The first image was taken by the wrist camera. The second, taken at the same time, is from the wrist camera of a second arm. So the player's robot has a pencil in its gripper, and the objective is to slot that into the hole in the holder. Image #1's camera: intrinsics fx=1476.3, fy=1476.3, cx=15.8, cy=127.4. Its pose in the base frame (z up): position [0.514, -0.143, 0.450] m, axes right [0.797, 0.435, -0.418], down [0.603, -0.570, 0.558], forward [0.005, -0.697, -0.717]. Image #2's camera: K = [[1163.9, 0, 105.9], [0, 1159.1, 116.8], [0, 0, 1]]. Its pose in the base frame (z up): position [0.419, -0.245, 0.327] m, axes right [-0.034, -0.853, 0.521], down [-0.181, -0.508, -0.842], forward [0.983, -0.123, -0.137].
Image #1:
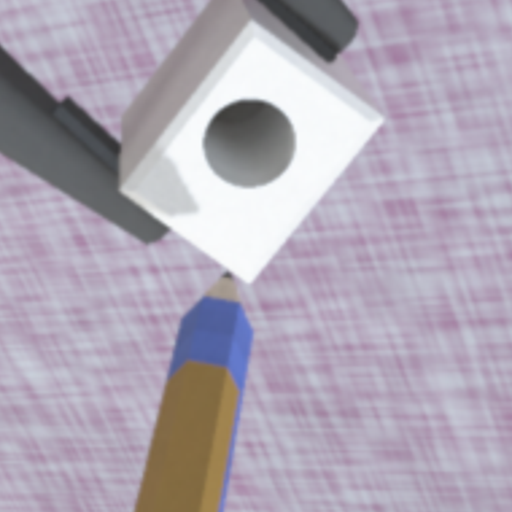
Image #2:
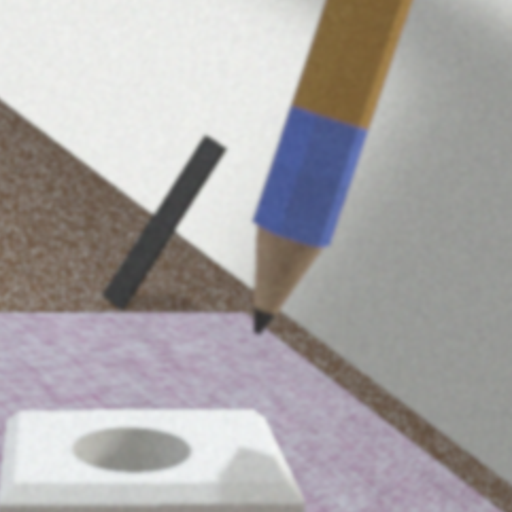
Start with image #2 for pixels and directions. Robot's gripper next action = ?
Tilt the pencil's back end 17° left and 3° towards the camera, pivoting on its leading end. Move the pencil 14.6 mm left and 9.0 mm towards the camera. Then push it straight in.
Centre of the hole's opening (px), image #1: [249, 143]
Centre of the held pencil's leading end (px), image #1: [228, 274]
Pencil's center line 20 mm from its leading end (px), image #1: [211, 355]
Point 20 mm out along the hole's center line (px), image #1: [260, 179]
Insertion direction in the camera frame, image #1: [0.08, -0.24, 0.97]
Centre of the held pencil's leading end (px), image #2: [257, 333]
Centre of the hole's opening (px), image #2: [131, 448]
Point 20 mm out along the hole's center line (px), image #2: [134, 280]
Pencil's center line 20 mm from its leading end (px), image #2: [309, 178]
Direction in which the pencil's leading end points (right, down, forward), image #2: [-0.30, 0.95, 0.08]
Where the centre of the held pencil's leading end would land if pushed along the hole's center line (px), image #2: [254, 426]
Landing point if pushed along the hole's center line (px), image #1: [223, 248]

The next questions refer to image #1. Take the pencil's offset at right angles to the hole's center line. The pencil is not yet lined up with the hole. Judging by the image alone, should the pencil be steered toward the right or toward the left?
Toward the right
